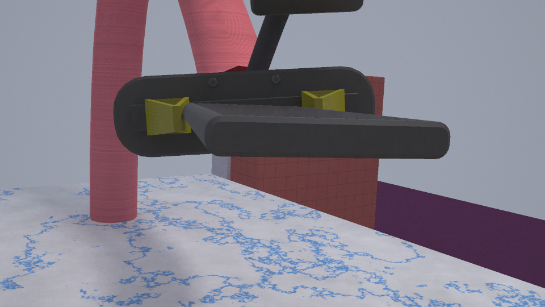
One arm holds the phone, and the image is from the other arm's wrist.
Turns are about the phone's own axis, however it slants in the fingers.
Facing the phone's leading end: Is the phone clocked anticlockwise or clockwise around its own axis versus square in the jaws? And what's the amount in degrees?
clockwise, 5.1°

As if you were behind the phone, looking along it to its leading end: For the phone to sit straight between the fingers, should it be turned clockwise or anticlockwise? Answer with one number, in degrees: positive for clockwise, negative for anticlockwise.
5.1
